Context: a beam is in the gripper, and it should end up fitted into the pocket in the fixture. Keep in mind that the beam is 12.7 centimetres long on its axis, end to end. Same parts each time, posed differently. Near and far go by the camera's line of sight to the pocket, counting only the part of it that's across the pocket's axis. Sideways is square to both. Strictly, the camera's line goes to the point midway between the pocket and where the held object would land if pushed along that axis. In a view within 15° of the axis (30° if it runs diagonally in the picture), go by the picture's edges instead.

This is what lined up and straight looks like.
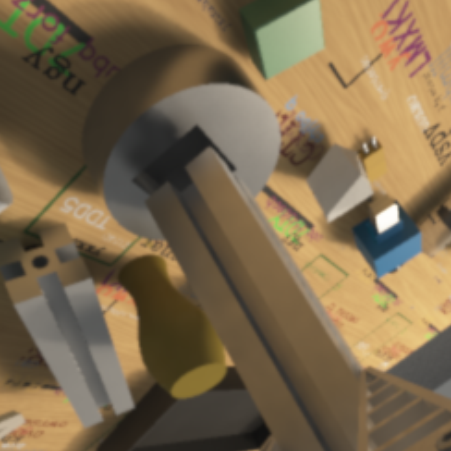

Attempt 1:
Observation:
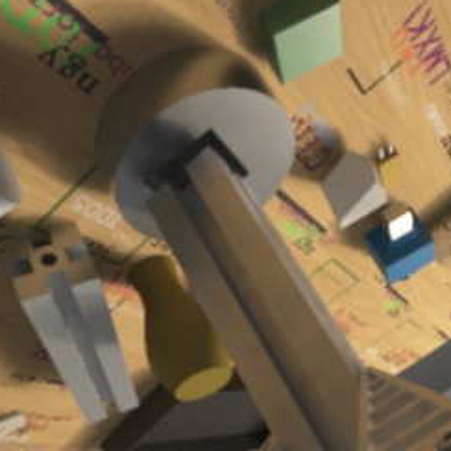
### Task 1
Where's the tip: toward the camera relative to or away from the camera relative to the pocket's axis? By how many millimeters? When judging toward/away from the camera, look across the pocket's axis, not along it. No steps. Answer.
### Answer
away, 0.7 mm
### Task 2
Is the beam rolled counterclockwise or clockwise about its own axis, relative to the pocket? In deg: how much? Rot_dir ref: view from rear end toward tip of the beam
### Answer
counterclockwise, 2 degrees
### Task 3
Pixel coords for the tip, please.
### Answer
[199, 193]

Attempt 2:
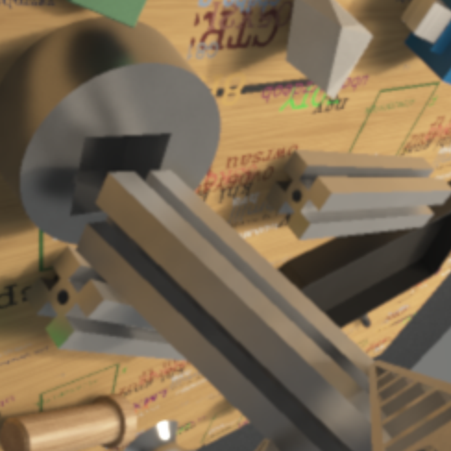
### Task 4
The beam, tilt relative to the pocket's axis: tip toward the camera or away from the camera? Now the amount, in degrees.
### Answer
toward, 8 degrees
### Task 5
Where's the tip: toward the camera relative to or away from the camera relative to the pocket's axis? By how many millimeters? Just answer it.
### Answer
away, 3.5 mm
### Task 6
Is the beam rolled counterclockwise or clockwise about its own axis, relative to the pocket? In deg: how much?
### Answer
clockwise, 14 degrees
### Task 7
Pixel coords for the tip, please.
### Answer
[124, 209]

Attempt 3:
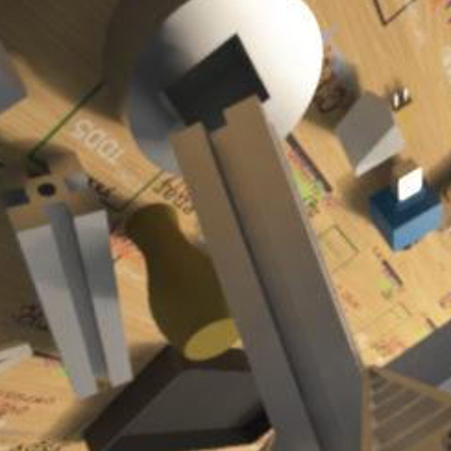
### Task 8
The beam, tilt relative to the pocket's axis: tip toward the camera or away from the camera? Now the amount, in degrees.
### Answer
toward, 13 degrees
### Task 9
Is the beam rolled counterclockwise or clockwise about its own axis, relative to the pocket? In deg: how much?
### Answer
clockwise, 1 degree
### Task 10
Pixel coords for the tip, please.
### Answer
[227, 137]

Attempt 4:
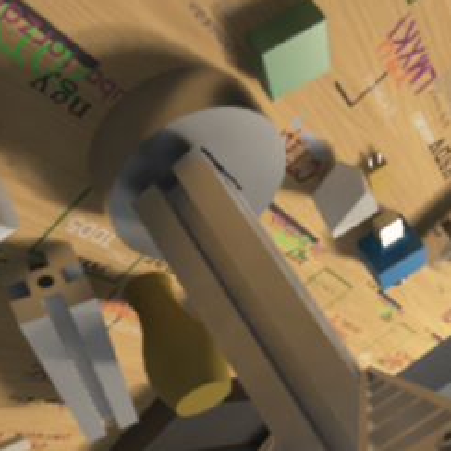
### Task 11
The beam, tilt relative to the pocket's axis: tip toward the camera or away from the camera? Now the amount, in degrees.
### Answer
toward, 3 degrees
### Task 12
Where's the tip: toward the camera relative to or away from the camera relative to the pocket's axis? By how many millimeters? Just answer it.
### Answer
toward, 6.6 mm
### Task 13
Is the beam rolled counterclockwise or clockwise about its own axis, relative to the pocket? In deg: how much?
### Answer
0 degrees
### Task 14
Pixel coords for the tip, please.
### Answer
[185, 193]

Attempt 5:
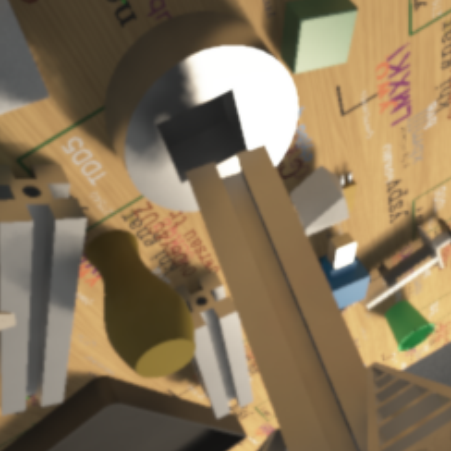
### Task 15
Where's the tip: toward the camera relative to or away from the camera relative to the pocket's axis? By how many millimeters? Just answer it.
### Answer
away, 5.4 mm
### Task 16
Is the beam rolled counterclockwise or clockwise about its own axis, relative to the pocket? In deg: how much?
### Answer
0 degrees
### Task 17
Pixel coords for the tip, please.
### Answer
[233, 186]

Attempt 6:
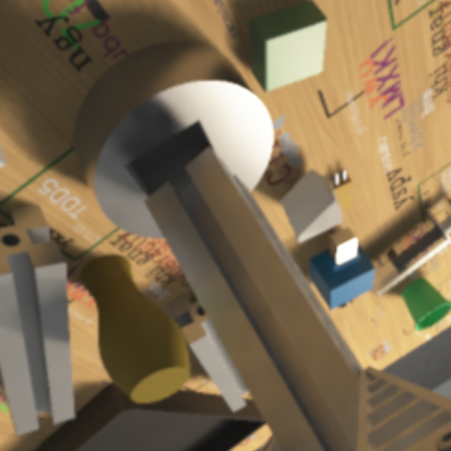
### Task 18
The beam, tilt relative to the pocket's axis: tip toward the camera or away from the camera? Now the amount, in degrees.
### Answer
0 degrees
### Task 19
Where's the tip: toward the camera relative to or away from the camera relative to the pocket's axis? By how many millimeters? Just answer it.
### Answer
away, 1.3 mm
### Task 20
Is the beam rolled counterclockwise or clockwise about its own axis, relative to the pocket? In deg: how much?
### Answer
counterclockwise, 11 degrees
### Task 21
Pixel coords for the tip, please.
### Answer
[198, 194]

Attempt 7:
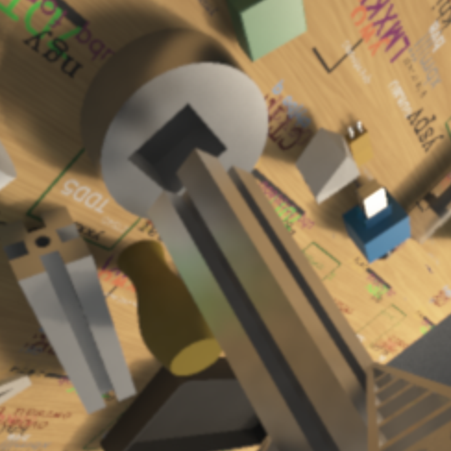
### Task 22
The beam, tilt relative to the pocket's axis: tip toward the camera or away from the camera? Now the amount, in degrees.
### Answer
toward, 1 degree
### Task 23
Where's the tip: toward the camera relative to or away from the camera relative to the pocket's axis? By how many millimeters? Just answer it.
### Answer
toward, 6.5 mm
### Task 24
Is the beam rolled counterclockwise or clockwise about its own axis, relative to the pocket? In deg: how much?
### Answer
counterclockwise, 17 degrees
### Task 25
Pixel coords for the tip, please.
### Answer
[200, 192]
